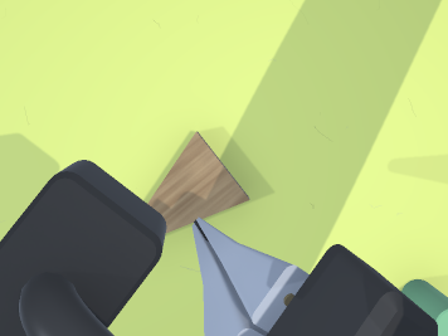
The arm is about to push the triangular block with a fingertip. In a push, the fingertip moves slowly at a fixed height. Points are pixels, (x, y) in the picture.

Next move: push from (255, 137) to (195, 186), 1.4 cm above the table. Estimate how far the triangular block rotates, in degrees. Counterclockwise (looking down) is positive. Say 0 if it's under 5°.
0
